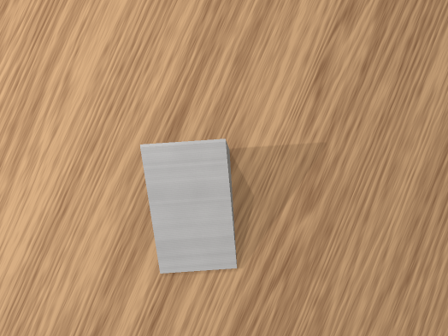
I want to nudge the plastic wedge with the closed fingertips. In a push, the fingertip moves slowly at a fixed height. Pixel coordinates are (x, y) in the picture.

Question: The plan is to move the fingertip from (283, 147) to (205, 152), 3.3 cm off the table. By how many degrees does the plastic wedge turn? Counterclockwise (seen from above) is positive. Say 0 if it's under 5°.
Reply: 21
